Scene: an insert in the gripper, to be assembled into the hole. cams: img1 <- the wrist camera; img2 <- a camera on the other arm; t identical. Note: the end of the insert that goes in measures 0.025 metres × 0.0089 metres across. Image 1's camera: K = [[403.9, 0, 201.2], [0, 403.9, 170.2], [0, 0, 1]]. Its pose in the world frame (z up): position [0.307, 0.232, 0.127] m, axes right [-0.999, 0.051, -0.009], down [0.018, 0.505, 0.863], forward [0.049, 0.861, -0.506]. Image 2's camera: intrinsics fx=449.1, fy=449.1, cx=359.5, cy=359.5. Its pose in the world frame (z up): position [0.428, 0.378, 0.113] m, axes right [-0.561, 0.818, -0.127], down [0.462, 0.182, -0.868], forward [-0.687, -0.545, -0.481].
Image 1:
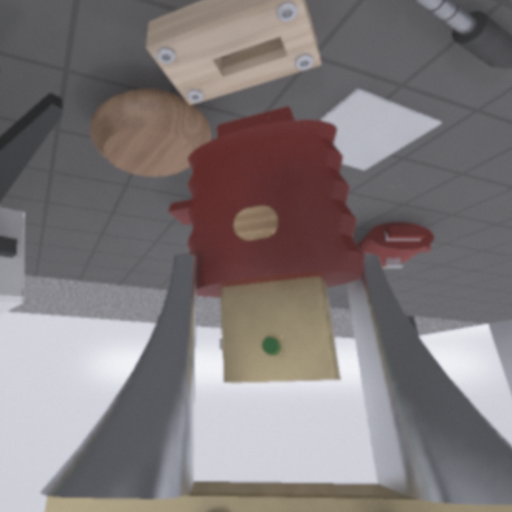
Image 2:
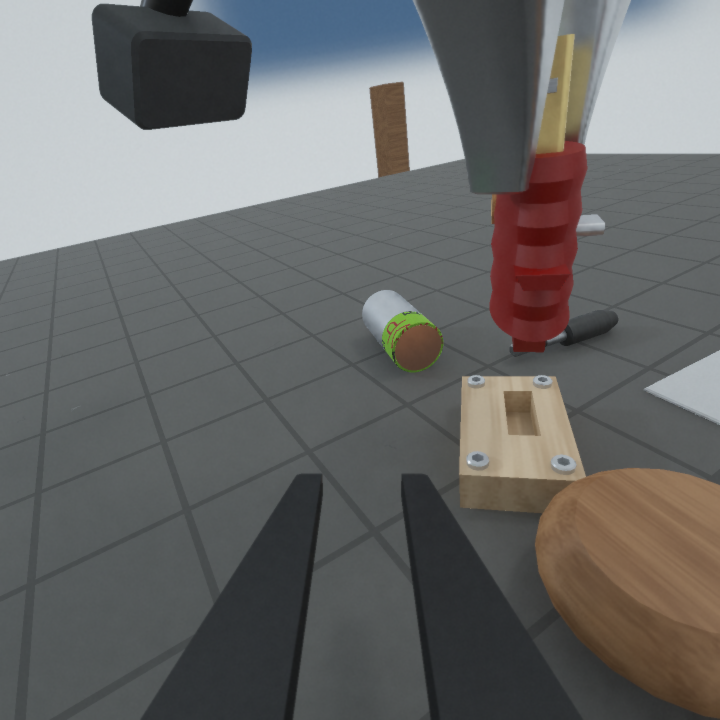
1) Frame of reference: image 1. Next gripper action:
It's lined up and straight, so slide it straight in.

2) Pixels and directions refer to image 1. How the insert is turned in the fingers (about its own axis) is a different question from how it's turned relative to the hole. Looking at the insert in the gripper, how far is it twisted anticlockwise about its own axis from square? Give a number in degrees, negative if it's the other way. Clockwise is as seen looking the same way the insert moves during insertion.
22
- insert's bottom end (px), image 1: [256, 122]
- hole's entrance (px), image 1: [249, 57]
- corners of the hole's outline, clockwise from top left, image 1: [212, 59], [280, 36], [288, 56], [222, 76]
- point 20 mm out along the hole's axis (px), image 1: [252, 99]
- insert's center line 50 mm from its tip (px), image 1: [270, 269]
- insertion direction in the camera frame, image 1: [0.01, -0.86, 0.51]
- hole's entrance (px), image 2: [520, 411]
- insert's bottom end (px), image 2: [525, 334]
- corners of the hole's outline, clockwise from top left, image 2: [503, 390], [531, 391], [541, 435], [508, 434]
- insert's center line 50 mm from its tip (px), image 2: [537, 166]
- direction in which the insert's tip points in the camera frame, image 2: [0.11, 0.87, 0.47]
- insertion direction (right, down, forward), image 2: [0.13, 0.87, 0.48]
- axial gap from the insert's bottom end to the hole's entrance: 30.1 mm
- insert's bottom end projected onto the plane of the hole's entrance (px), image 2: [521, 410]
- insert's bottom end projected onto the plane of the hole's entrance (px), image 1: [251, 57]

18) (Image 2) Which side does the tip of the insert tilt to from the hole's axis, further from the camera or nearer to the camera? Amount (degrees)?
nearer, 1°
